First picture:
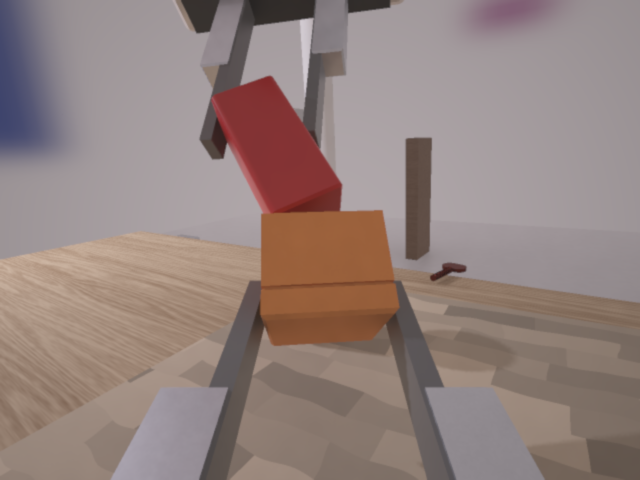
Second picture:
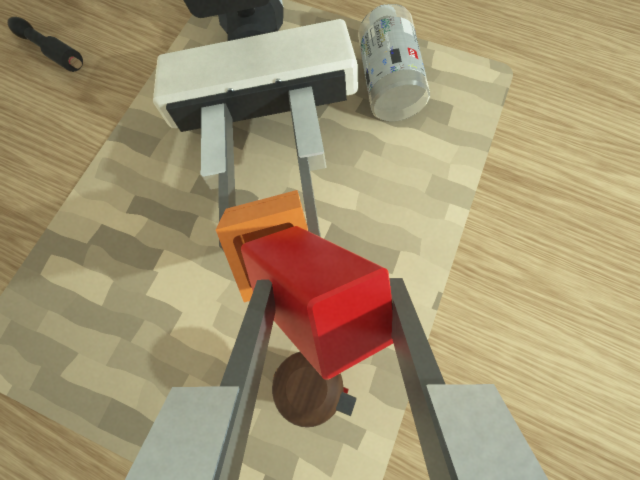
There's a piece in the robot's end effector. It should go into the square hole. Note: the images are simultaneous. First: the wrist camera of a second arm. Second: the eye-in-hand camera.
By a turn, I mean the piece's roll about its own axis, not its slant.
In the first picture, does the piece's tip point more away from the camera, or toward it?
toward

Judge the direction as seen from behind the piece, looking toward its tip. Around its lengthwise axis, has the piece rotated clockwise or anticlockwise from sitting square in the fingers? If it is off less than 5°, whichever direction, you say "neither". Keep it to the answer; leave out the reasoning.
anticlockwise

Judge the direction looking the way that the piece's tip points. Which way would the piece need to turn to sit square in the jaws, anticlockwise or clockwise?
clockwise

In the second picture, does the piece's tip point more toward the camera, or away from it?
away

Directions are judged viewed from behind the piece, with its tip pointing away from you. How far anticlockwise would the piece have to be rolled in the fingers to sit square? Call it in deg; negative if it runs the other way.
-10
